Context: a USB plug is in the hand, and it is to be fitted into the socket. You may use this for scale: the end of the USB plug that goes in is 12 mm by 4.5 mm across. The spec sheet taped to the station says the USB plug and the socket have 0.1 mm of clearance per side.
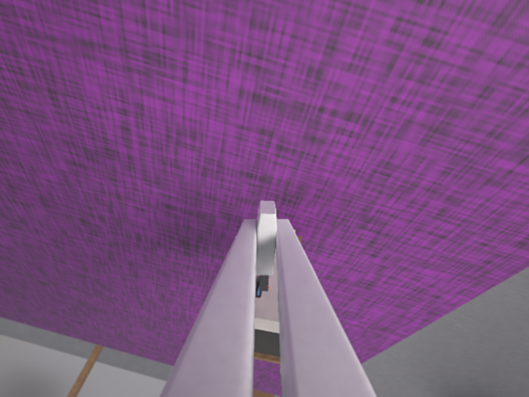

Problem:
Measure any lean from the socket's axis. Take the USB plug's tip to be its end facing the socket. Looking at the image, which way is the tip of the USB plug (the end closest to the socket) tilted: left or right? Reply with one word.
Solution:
left
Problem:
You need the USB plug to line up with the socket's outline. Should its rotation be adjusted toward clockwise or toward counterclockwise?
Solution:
It should be adjusted toward clockwise.
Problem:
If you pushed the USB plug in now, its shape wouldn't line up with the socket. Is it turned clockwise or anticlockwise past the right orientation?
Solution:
It's turned anticlockwise past it.
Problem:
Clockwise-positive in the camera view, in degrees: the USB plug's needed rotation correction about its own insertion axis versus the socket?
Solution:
11.4°
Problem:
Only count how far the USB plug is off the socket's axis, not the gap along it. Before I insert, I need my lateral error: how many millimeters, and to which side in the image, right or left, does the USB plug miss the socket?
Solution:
3.0 mm, right
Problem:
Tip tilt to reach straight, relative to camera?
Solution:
15.8° away from the camera.
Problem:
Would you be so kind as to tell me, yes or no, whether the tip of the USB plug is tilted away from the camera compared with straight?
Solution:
No
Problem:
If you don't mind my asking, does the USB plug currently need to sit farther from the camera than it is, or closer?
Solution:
farther
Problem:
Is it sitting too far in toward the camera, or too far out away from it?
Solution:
Too far in toward the camera
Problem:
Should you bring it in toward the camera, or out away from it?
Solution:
Out away from it
